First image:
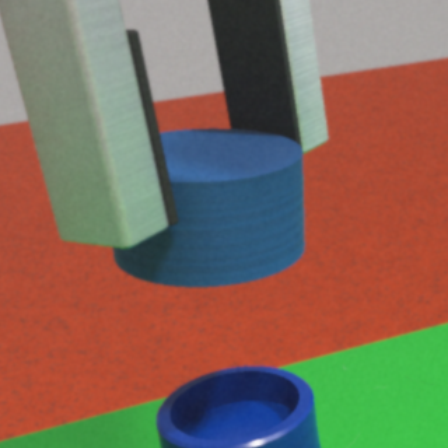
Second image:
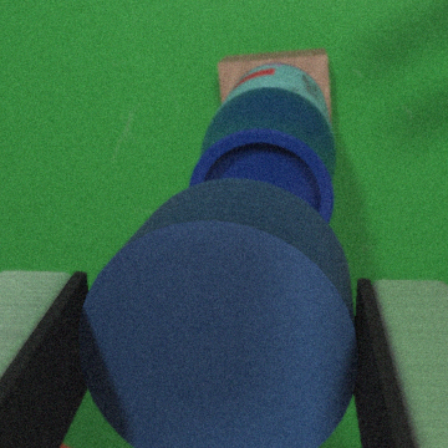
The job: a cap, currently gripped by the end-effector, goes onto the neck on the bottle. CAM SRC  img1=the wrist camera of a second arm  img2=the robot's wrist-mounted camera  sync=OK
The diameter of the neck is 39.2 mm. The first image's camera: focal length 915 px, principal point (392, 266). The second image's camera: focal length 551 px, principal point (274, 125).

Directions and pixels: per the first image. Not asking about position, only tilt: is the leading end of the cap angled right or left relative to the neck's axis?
left
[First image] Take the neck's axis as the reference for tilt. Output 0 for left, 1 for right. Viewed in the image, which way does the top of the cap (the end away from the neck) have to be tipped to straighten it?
0
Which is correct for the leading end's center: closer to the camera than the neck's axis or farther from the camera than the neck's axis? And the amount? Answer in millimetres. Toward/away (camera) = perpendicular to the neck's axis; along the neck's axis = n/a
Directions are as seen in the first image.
farther, 2 mm
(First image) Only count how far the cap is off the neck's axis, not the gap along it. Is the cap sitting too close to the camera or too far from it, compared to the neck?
Too far
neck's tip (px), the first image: (235, 403)
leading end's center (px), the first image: (211, 249)
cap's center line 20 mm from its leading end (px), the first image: (205, 167)
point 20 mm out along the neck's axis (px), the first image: (224, 332)
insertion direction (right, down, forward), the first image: [0.06, 0.92, 0.39]
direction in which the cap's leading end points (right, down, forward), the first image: [-0.02, 0.92, 0.39]
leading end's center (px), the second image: (238, 285)
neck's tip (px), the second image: (260, 200)
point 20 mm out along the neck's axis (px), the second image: (254, 233)
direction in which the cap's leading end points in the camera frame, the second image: [0.09, -0.18, 0.98]
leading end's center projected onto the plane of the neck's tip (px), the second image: (254, 205)
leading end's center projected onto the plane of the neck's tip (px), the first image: (234, 399)
